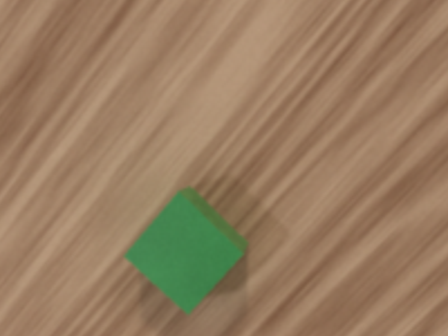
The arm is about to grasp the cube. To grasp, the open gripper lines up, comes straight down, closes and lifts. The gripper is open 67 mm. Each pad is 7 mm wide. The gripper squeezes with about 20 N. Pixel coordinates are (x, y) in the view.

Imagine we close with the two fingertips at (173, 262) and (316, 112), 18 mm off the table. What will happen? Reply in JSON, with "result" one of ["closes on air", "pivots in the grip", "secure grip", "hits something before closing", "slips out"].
{"result": "hits something before closing"}
